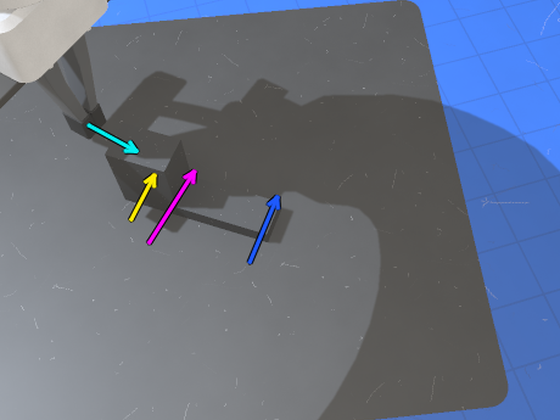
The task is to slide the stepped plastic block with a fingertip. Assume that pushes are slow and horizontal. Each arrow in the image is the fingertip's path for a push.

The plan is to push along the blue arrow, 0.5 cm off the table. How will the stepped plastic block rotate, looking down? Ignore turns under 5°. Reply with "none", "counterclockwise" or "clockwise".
counterclockwise
